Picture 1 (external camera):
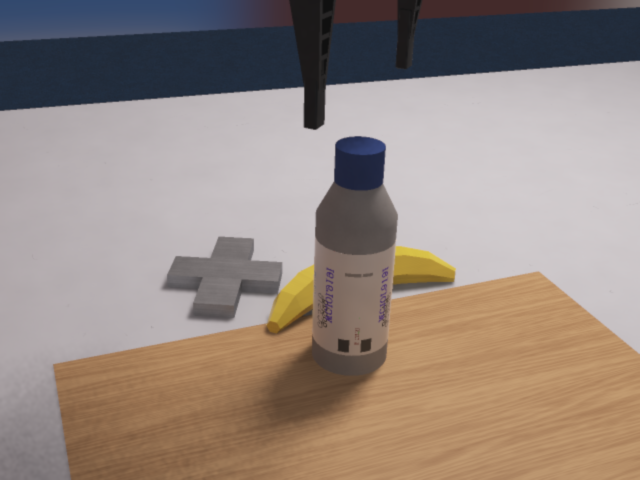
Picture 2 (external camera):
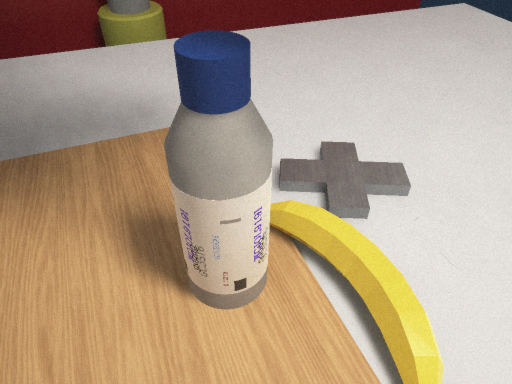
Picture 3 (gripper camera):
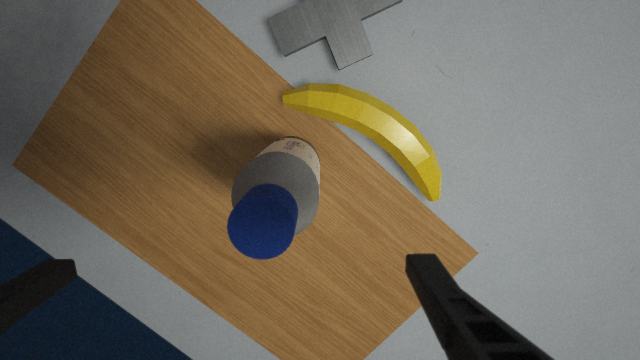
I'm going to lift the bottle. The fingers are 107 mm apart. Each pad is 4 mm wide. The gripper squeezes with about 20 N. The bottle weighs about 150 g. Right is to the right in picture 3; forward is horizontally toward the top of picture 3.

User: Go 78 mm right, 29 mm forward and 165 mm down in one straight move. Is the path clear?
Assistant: No
